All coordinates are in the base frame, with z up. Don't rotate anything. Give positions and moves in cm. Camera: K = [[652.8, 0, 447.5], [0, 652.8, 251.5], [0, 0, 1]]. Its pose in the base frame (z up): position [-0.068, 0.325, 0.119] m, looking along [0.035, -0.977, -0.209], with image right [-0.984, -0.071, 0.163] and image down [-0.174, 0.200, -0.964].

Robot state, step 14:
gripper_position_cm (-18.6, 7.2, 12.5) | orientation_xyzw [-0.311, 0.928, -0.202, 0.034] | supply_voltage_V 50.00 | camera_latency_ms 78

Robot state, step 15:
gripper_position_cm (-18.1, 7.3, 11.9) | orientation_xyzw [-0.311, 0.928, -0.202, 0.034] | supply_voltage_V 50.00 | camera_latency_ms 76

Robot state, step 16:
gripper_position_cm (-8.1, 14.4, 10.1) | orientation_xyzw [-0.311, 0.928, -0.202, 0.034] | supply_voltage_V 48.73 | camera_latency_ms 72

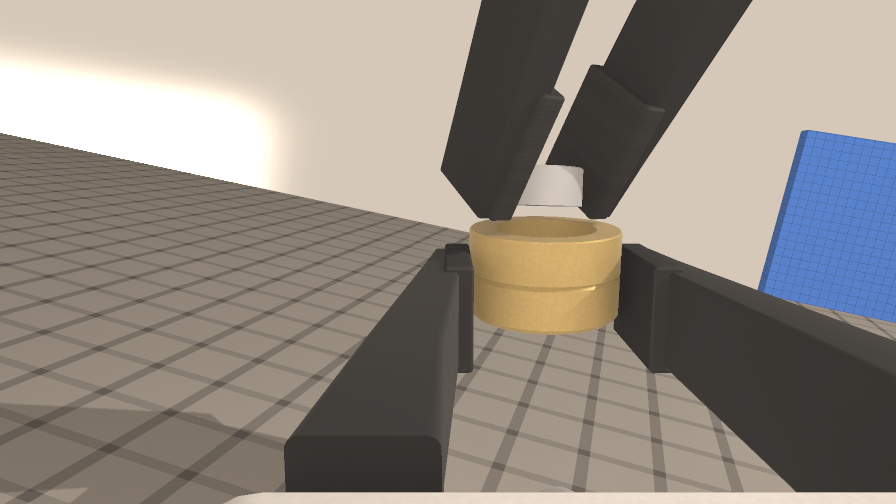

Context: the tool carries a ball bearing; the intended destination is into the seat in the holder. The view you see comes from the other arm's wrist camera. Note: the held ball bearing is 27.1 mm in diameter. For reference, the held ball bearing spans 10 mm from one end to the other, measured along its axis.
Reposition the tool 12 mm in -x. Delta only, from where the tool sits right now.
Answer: (-1.2, 0.0, 0.0)

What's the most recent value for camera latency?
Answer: 72 ms

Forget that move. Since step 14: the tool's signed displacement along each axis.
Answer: (10.5, 7.2, -2.4)
